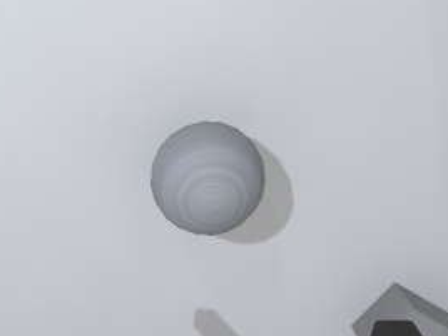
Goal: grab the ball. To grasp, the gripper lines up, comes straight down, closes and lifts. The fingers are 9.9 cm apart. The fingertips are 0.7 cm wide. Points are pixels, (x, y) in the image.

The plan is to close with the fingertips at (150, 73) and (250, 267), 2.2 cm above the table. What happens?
It's held firmly, and lifts cleanly.
